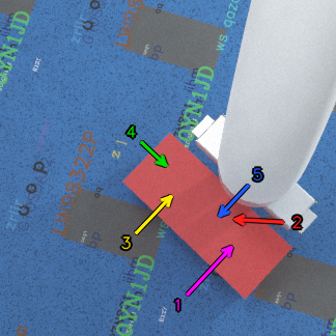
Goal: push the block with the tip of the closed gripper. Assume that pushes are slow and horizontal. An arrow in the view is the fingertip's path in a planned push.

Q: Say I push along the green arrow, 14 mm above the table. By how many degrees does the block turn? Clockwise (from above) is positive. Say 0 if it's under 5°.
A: 0
